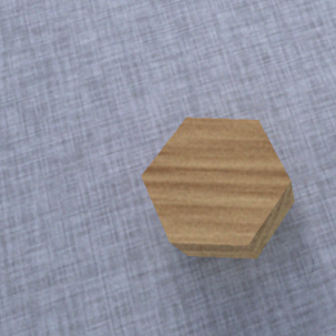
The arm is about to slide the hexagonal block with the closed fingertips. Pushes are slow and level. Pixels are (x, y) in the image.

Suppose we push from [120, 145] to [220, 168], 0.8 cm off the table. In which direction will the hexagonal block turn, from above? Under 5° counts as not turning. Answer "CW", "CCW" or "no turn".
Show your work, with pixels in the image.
In the image, it goes mostly right.
The center of mass is at [222, 189].
The push's line passes above the center of mass.
Pushing right, above the center of mass, turns it clockwise.
Answer: CW
